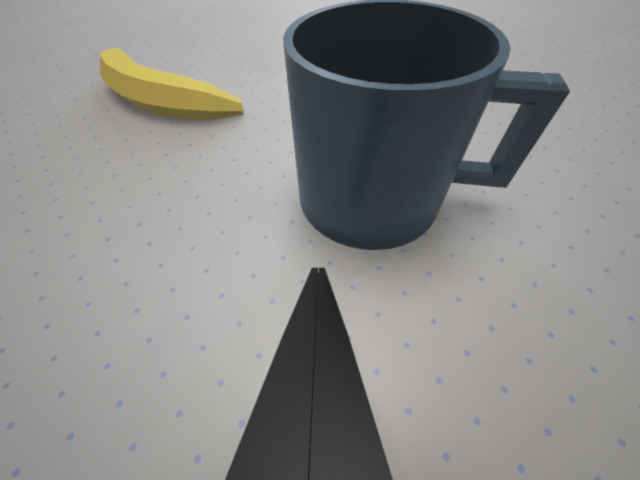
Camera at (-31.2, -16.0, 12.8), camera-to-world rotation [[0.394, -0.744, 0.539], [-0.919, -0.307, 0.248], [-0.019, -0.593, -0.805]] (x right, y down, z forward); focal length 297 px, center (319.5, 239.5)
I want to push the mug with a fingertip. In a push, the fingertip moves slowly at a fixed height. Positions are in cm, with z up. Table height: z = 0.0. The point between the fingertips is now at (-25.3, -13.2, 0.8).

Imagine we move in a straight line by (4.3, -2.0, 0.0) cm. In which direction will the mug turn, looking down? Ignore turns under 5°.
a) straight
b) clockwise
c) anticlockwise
c
